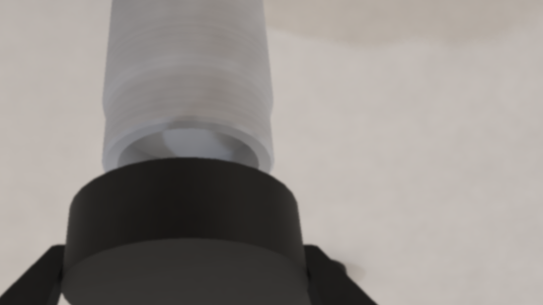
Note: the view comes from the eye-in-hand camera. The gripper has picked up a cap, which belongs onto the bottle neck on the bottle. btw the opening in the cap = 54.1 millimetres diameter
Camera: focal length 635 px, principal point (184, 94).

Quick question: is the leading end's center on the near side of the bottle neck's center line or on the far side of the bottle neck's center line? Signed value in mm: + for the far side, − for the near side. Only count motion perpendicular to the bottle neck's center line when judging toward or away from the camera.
-18.3
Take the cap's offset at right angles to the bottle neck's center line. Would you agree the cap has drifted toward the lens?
Yes
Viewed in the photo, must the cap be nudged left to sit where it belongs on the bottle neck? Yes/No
No
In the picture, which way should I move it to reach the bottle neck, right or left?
right
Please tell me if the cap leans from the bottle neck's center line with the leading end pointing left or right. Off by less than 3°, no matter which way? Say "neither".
neither
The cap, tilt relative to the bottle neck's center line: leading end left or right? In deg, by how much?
left, 1°
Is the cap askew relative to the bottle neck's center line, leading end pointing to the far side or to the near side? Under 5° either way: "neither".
neither
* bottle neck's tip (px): (188, 168)
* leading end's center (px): (183, 217)
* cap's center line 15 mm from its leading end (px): (184, 273)
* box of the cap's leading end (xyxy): [69, 156, 297, 264]
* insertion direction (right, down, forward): [0.00, -0.79, 0.61]
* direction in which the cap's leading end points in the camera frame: [-0.01, -0.79, 0.62]
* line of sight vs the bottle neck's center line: 59°
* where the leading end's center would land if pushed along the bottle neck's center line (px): (183, 134)
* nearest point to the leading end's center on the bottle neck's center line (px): (188, 247)
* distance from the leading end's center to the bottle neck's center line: 18.4 mm
